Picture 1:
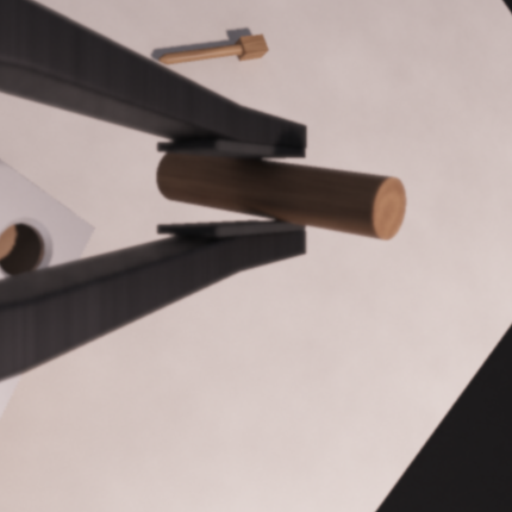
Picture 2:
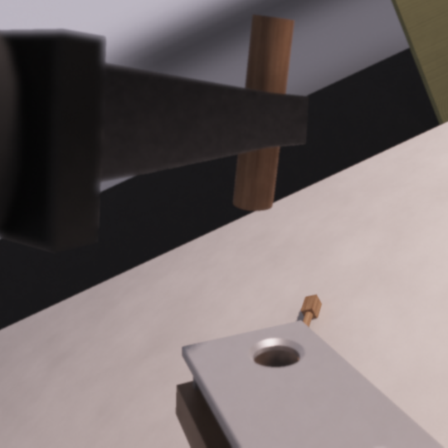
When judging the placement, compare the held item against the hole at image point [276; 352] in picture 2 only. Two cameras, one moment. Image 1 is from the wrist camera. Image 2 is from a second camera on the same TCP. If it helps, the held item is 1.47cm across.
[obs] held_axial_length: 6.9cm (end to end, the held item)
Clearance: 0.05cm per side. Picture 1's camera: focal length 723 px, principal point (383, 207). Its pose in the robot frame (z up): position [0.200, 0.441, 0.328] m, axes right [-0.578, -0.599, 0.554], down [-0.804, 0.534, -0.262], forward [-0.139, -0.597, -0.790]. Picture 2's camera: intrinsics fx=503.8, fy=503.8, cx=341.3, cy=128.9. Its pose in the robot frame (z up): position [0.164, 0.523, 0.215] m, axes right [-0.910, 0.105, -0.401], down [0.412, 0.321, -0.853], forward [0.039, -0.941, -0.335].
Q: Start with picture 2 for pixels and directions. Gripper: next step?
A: Swing the held item's tail end 4.1° to the left and 6.5° further from the camera, pivoting on its tip. Shift the held item 10.4 mm to the right and 23.4 mm nearer to the camera. Then slide it straight in.
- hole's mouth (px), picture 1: (24, 250)
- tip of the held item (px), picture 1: (176, 174)
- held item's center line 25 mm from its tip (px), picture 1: (245, 185)
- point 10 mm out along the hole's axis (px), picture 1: (47, 251)
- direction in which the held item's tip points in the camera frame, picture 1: [-0.85, -0.14, 0.50]
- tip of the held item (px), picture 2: (253, 204)
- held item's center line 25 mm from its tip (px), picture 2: (260, 138)
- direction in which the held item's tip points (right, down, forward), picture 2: [-0.14, 0.98, 0.17]
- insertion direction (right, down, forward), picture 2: [-0.05, 1.00, 0.07]
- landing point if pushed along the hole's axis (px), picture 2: (248, 321)
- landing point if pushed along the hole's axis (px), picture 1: (64, 175)
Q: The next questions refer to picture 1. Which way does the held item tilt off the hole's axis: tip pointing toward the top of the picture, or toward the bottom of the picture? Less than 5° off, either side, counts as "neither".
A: up
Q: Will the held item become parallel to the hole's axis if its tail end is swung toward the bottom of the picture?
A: no
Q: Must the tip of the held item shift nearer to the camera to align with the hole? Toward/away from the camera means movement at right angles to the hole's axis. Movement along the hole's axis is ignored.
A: yes
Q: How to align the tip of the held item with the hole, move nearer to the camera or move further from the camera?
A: nearer
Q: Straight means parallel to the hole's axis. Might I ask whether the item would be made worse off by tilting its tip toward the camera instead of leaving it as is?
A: No
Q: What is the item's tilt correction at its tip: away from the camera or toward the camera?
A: The tip needs 2.8° toward the camera.
